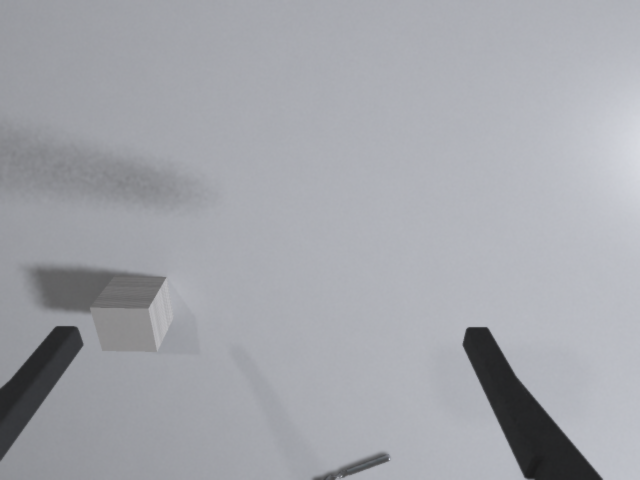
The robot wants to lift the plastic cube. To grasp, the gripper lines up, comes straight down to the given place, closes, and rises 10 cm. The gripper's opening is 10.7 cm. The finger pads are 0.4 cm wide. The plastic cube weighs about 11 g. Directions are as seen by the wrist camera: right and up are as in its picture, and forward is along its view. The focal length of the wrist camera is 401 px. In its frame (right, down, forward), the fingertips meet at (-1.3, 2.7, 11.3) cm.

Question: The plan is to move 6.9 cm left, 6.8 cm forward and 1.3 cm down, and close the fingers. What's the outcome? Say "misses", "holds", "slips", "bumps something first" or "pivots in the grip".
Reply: holds
